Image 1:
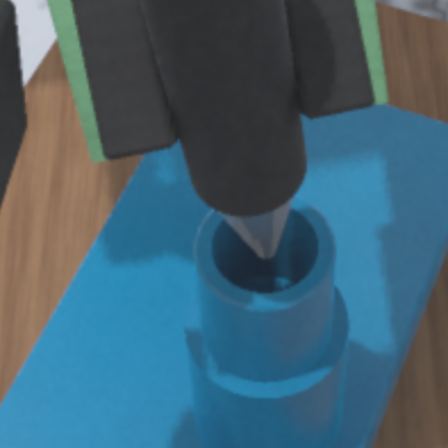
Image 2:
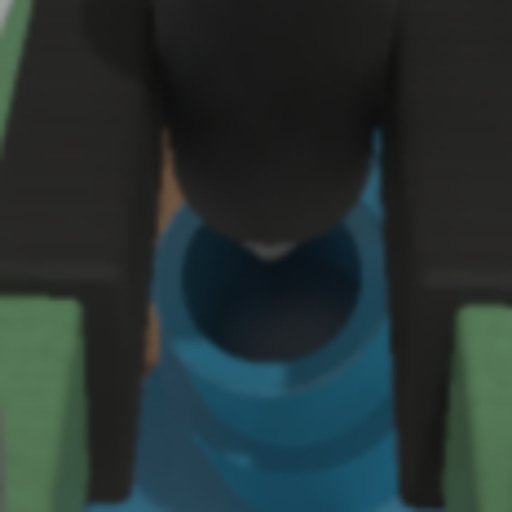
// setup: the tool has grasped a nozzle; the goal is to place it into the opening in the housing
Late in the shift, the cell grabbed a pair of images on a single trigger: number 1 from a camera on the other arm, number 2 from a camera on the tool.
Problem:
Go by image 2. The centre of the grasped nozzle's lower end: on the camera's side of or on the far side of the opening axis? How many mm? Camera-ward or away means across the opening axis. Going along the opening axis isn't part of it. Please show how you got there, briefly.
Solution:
Image 2: tip at (270, 243), opening at (271, 275)
Image 1: tip at (266, 250), opening at (264, 246)
Let g be the gap along the axis, d the offset away from image 2's camera, and s the offset to the right in image 2
s ≈ 0.6 mm
In image 2 it looks 2.0 mm out along the axis: 0.28 g + 0.96 d - 0.01 s = 2.0
In image 1 it looks -0.4 mm out along the axis: 0.54 g - 0.74 d - 0.4 s = -0.4
Solving: g = 1.8 mm, d = 1.6 mm
=> far side, 1.6 mm

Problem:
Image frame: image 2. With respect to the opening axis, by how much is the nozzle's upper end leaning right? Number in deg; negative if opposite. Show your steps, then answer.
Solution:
Tip at (270, 243)
30 mm back along its center line: (273, 59)
If it were straight, that would be at (214, 80)
The difference has a component of 63.0 px right
At about 19.42 px/mm, that's 63.0 / 19.42 = 3.2 mm
Its upper end leans asin(3.2 / 30) = 6° that way, so its tip points left
=> 6

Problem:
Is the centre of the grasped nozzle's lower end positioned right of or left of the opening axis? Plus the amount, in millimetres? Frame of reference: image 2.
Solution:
right, 0.6 mm

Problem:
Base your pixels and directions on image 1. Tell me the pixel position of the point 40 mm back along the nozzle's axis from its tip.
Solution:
(217, 21)

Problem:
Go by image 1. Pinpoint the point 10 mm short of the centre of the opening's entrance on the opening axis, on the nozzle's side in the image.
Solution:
(263, 195)

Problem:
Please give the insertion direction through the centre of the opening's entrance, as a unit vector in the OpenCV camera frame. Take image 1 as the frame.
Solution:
[0.00, 0.61, 0.79]

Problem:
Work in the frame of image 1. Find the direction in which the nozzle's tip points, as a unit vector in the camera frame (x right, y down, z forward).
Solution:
[0.09, 0.57, 0.82]

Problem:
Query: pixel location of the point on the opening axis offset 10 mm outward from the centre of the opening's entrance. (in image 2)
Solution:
(255, 231)

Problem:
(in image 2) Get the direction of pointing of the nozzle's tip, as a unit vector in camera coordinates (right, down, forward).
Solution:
[0.00, 0.36, 0.93]

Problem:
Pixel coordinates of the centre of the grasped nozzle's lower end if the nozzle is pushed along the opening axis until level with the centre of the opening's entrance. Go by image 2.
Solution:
(272, 251)

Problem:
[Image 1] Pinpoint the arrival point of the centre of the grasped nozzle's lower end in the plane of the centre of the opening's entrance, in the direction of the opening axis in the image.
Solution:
(266, 259)

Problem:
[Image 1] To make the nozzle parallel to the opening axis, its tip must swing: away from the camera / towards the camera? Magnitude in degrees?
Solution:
towards, 3°

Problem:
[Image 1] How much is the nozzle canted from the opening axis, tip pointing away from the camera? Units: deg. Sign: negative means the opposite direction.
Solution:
3
